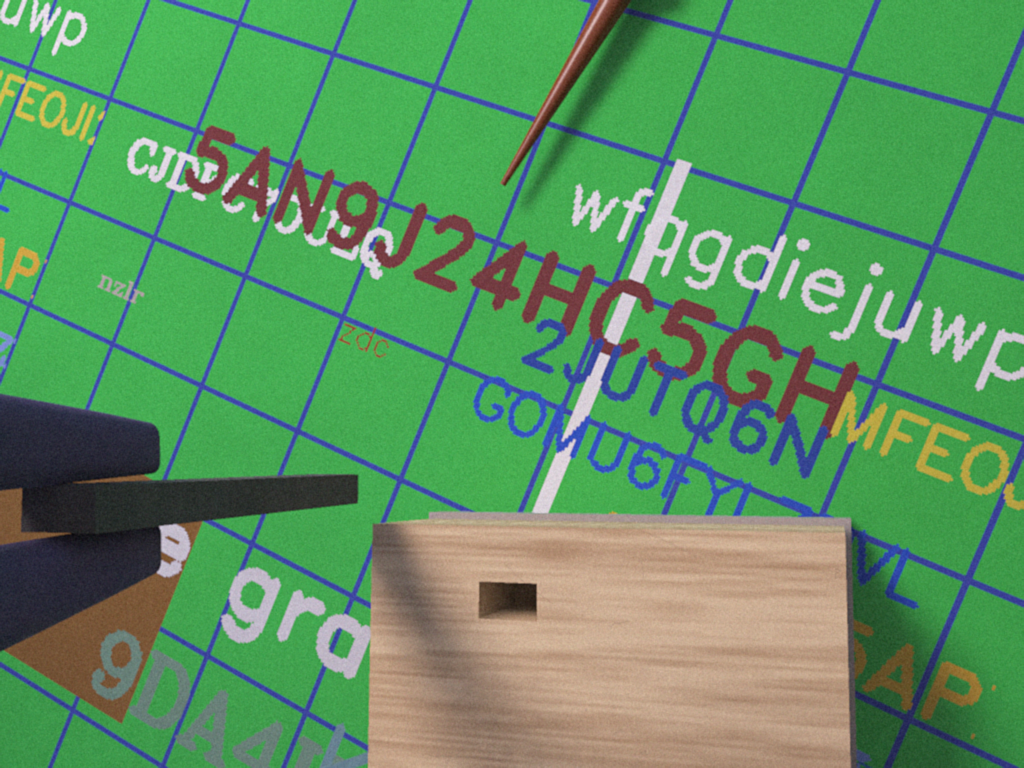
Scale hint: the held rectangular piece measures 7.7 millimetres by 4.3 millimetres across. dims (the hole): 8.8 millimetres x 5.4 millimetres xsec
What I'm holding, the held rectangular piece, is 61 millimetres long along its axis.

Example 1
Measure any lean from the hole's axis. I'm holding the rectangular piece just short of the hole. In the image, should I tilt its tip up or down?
Down

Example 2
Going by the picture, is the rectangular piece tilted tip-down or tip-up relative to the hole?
tip-up

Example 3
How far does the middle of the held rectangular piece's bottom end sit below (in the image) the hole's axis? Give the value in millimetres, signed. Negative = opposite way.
-19.6

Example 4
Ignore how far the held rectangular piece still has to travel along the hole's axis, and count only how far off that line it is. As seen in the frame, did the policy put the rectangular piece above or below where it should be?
Above

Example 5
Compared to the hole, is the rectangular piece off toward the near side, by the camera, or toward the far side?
Toward the far side, 22.5 mm.

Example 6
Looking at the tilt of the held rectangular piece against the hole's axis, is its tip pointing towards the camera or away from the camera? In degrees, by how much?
Away, 3 degrees

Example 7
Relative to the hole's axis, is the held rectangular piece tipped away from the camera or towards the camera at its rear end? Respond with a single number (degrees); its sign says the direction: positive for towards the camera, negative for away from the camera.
+3
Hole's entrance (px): [507, 601]
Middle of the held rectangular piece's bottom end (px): [333, 488]
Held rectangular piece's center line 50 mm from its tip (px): [128, 503]
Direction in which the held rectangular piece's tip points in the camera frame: [0.24, 0.06, 0.97]
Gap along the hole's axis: 5.8 mm
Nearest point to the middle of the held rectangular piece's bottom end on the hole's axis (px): [494, 605]
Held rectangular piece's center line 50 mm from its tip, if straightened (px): [103, 490]
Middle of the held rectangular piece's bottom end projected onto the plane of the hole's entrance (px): [351, 488]
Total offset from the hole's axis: 29.8 mm
